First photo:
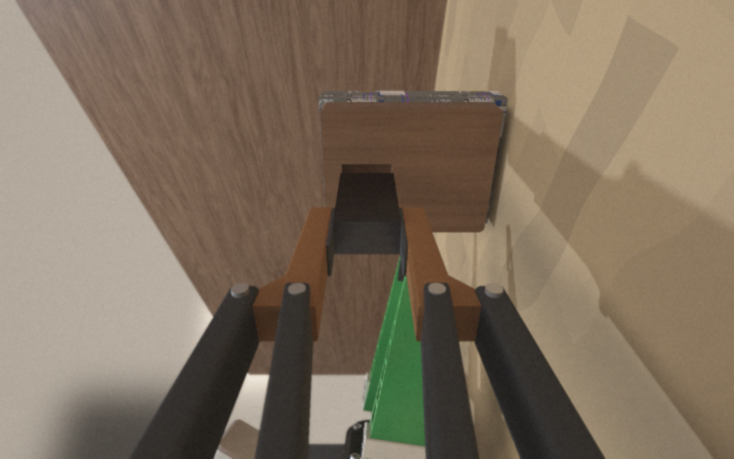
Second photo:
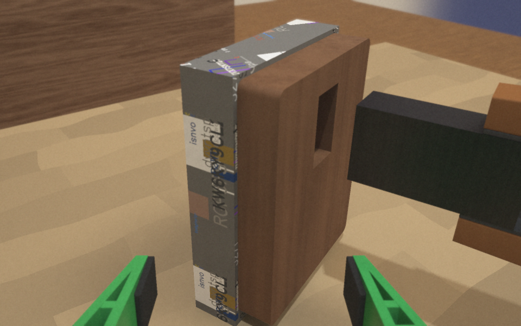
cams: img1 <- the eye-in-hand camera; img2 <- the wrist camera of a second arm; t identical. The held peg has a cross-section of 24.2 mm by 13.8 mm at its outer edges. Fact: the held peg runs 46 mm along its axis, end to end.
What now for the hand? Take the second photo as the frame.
It's lined up and straight, so guide it straight in.
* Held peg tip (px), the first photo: (366, 187)
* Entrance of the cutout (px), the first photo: (366, 177)
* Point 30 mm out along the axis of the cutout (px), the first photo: (366, 204)
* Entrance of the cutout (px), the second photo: (325, 126)
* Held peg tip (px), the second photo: (360, 135)
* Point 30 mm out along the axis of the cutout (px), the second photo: (421, 151)
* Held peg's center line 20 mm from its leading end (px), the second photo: (426, 152)
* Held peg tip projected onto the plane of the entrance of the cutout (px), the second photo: (325, 126)
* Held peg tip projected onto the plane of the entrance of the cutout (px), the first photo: (366, 177)
